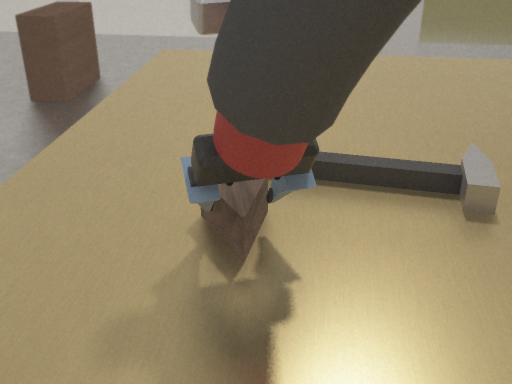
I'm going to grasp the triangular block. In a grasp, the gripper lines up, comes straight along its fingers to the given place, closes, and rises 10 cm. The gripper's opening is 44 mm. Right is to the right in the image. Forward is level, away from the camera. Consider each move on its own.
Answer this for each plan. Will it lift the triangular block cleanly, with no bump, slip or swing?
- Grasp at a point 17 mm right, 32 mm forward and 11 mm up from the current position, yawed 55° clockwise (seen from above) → No
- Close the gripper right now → Yes
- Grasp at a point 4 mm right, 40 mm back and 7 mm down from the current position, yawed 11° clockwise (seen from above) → Yes
